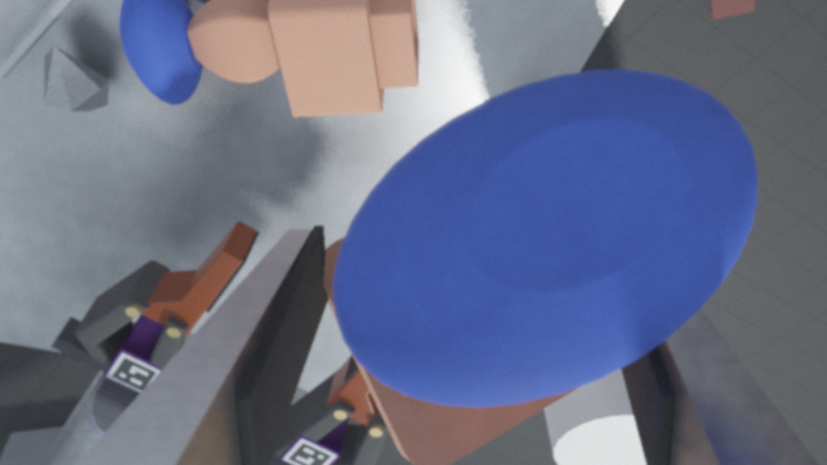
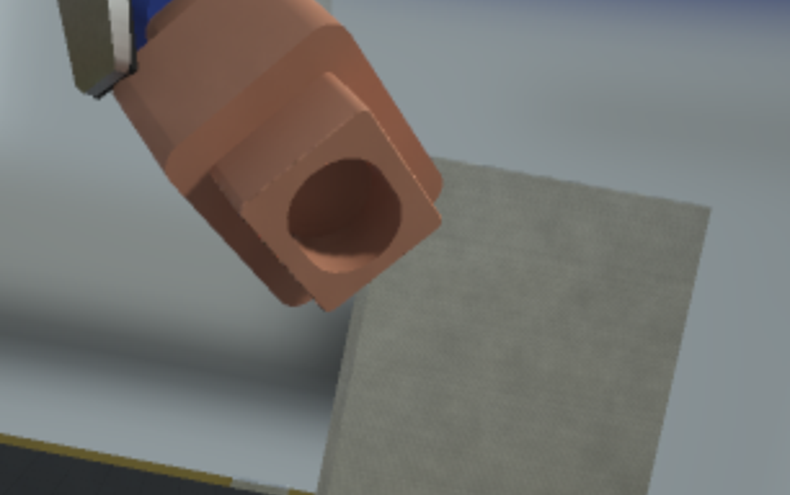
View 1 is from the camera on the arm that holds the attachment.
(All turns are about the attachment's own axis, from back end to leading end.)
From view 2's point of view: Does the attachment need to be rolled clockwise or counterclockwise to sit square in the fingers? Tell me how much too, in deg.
counterclockwise, 29 deg
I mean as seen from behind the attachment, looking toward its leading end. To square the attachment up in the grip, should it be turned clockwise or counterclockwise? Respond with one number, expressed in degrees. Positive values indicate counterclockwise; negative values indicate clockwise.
-29
